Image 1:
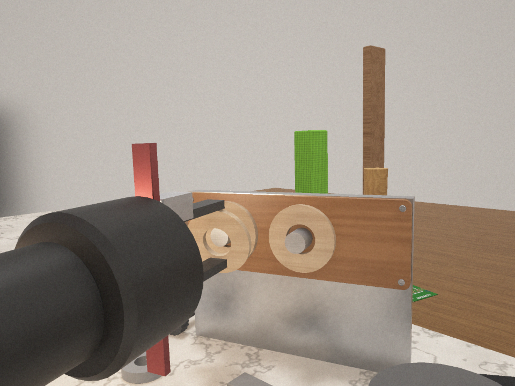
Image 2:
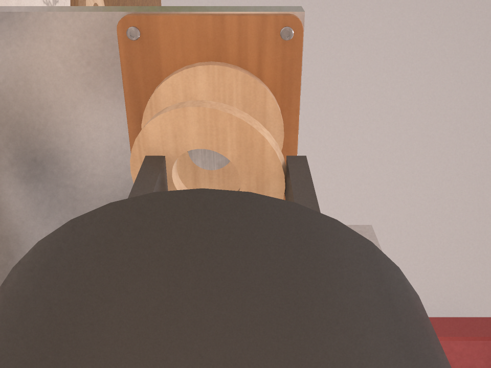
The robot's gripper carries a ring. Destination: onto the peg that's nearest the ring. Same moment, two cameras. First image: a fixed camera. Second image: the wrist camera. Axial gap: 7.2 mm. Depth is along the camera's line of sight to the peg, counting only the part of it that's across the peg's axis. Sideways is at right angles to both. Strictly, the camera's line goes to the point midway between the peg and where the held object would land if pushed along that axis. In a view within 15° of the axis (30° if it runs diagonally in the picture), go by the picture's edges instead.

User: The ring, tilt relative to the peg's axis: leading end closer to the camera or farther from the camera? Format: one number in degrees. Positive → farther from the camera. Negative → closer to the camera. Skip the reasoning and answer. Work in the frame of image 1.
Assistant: +1
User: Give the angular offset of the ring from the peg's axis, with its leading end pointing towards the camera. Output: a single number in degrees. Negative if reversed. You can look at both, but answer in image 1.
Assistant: -1
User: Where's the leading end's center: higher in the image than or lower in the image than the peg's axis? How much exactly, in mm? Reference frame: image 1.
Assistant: lower, 2 mm
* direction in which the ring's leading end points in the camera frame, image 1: [0.31, -0.32, 0.90]
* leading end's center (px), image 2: (209, 171)
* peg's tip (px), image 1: (219, 236)
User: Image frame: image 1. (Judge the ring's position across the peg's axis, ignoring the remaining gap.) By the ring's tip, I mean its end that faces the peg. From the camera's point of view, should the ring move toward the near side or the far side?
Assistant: Toward the far side.
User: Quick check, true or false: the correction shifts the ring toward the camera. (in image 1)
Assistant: False
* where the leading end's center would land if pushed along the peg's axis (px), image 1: (224, 237)
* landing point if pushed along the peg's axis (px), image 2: (211, 161)
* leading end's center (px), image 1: (219, 239)
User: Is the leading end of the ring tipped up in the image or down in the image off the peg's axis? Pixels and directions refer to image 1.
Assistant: up
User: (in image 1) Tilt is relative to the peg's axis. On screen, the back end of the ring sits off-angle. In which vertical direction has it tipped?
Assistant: Down
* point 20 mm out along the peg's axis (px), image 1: (205, 243)
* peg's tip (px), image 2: (210, 149)
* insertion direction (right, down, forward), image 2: [0.00, -0.47, 0.88]
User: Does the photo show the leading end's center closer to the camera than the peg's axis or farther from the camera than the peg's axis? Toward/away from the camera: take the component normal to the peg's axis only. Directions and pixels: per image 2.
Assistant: farther
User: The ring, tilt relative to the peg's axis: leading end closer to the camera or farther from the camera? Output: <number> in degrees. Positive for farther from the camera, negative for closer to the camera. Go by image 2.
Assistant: -8
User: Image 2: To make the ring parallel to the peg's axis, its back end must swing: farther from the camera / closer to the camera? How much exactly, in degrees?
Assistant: closer, 8 degrees
